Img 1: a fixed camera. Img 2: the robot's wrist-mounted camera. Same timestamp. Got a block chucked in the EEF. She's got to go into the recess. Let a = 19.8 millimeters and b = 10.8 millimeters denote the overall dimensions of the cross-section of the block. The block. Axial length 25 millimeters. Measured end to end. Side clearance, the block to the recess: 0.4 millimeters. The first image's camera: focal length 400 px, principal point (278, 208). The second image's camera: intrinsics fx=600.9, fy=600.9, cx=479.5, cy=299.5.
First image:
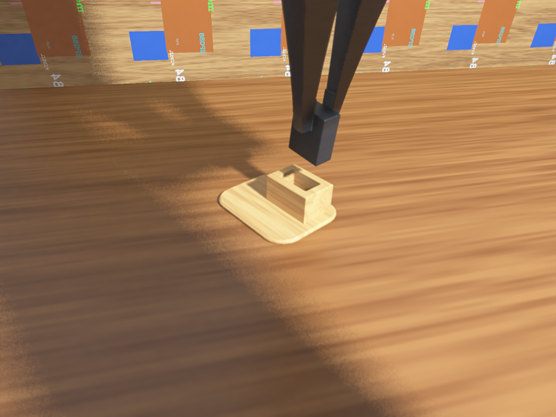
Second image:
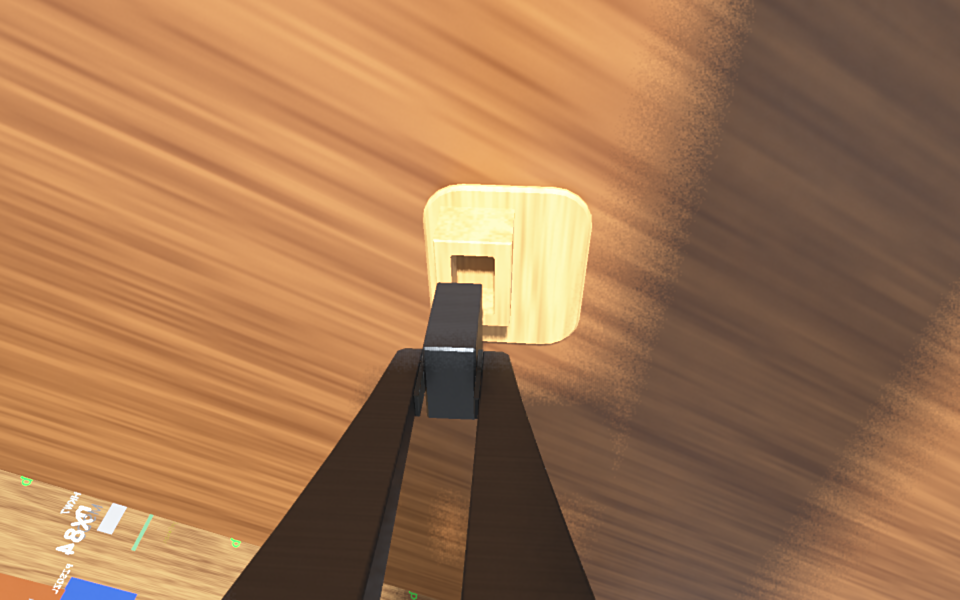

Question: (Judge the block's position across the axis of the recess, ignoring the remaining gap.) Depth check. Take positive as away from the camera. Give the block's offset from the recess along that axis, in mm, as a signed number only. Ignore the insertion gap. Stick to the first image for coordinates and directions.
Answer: -1.4

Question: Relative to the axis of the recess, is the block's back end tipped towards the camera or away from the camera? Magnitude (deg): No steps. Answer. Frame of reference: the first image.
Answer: Towards, 6°

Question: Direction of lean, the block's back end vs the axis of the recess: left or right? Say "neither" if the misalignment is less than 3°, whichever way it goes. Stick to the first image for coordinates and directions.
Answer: Right

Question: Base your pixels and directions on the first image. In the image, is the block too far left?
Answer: No
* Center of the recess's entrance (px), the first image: (299, 179)
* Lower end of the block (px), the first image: (309, 154)
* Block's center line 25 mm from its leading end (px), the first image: (317, 108)
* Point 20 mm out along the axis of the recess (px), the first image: (302, 144)
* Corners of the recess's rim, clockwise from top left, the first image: (278, 175), (294, 168), (321, 184), (305, 191)
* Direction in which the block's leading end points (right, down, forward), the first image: [-0.10, 0.75, 0.66]
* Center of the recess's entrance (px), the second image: (473, 286)
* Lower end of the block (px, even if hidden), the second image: (460, 316)
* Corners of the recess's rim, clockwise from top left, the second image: (450, 254), (494, 256), (494, 315), (453, 313)
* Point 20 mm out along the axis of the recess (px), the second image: (465, 339)
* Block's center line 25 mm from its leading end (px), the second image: (450, 386)
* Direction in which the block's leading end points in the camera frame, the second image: [0.06, -0.56, 0.83]
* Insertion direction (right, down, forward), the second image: [0.08, -0.66, 0.75]
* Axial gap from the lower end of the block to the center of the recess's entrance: 15.9 mm
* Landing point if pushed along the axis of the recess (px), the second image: (466, 274)
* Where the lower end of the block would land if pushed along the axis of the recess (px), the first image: (306, 181)

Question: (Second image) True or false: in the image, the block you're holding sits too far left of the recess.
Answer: True

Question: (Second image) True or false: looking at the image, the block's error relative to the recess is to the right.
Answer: False
